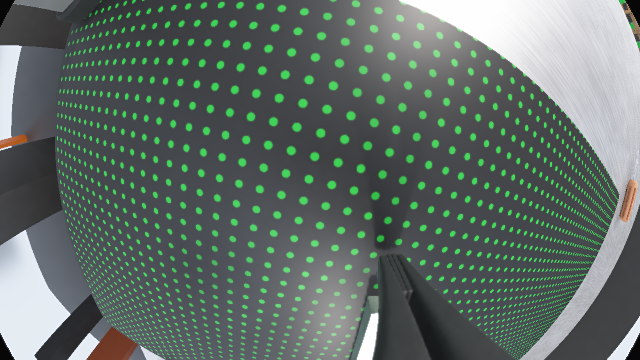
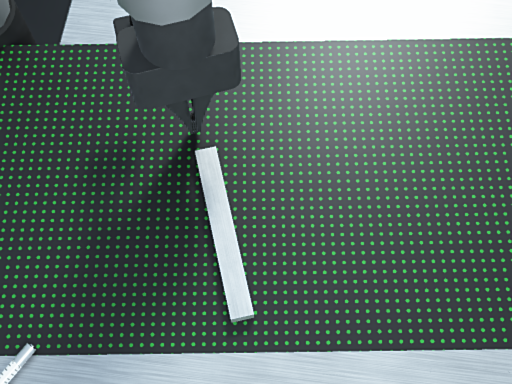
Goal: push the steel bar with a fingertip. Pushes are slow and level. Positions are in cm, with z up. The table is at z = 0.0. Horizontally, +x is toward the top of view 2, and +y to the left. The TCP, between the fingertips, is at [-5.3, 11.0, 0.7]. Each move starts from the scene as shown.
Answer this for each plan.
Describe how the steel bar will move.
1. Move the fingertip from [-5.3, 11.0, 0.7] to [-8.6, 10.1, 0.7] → It slides along with almost no turn.
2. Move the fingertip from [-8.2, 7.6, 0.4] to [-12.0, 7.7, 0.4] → It slides along with almost no turn.
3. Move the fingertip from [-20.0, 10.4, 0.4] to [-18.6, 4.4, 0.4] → It slides, and turns counterclockwise by about 30° (seen from above).
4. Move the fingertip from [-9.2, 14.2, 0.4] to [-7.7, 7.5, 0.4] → It slides, and turns clockwise by about 20° (seen from above).
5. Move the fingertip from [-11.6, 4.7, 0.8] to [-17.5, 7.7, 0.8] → It slides along with almost no turn.
